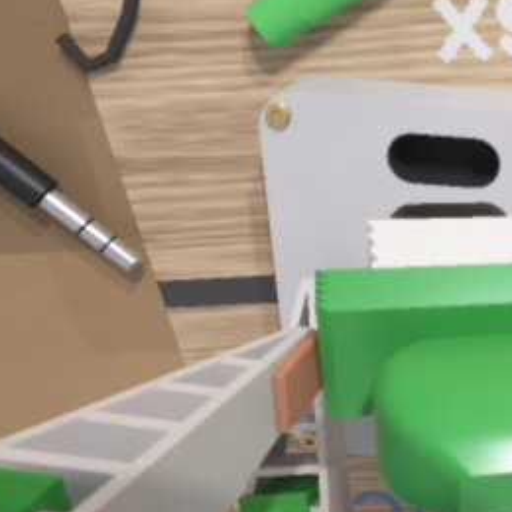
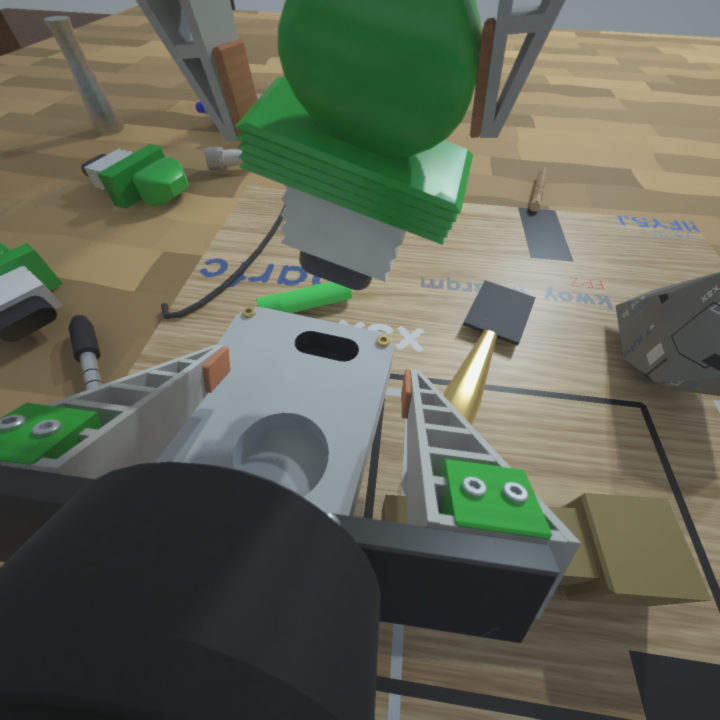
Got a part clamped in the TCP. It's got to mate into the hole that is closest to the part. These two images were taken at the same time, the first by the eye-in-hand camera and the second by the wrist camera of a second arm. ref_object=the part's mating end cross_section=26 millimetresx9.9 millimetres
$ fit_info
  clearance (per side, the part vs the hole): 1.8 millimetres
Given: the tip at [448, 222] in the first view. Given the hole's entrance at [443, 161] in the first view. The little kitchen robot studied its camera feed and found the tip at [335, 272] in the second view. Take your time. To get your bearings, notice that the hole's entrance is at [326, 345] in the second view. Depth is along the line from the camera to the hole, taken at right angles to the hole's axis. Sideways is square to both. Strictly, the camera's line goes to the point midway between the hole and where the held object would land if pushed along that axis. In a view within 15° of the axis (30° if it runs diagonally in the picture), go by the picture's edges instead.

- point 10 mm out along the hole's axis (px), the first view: [439, 173]
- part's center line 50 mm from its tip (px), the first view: [484, 364]
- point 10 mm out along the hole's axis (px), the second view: [325, 330]
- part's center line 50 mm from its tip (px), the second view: [367, 128]
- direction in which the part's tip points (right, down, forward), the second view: [-0.21, 0.45, 0.87]
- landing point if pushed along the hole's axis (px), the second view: [338, 348]
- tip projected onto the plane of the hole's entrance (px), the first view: [465, 163]
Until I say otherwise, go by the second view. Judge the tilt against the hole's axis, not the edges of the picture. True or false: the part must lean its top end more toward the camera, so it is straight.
False
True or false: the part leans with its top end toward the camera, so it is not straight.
True
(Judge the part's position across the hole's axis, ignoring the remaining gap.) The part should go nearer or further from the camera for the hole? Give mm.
Further, 2.1 mm.
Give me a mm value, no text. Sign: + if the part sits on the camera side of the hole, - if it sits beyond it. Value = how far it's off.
2.1
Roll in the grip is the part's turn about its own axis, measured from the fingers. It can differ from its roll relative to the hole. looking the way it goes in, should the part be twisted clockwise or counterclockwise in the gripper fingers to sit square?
counterclockwise
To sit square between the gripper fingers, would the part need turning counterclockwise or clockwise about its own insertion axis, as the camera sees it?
Counterclockwise
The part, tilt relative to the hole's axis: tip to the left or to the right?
left
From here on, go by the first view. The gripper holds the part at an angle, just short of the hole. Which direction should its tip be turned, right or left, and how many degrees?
Right, 15 degrees
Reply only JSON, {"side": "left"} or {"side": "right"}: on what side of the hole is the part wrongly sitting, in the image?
{"side": "right"}
